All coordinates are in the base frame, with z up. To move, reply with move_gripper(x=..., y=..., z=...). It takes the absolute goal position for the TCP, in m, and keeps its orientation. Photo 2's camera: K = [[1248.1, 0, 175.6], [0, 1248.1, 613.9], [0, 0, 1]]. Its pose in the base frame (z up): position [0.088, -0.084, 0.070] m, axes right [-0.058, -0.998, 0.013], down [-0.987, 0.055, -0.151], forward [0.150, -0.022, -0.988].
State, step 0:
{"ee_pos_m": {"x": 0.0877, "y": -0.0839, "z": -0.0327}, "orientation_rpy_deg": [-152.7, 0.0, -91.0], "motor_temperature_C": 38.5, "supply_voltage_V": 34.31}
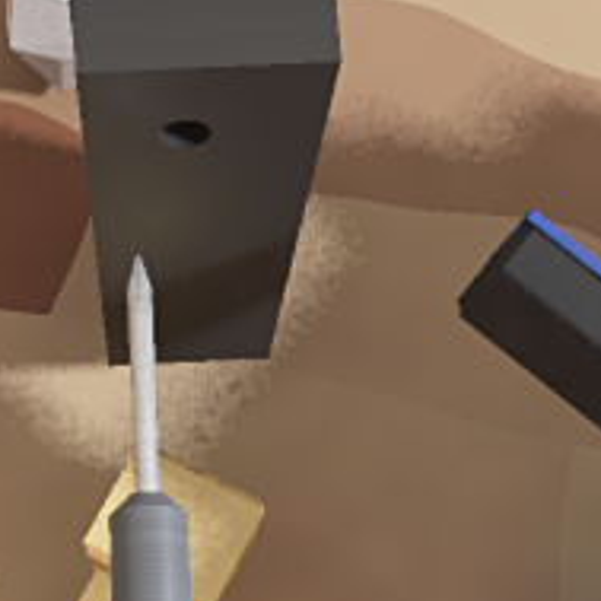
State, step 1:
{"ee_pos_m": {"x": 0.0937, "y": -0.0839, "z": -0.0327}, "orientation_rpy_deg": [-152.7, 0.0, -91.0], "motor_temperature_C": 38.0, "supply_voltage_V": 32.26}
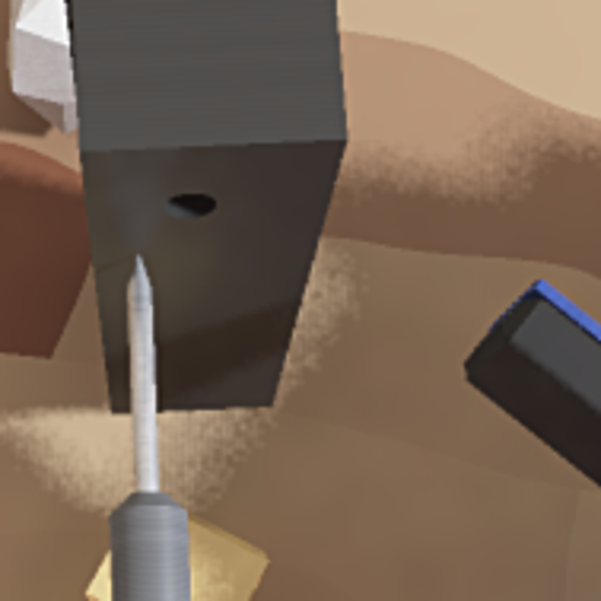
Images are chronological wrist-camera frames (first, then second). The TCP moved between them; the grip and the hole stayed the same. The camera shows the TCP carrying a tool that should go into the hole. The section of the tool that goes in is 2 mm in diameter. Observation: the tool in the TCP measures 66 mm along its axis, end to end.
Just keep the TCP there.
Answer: move_gripper(x=0.0937, y=-0.0839, z=-0.0327)
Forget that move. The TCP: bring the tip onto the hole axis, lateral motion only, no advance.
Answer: move_gripper(x=0.0937, y=-0.0881, z=-0.0245)
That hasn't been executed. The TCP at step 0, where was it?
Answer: {"x": 0.0877, "y": -0.0839, "z": -0.0327}
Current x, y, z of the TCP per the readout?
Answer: {"x": 0.0937, "y": -0.0839, "z": -0.0327}
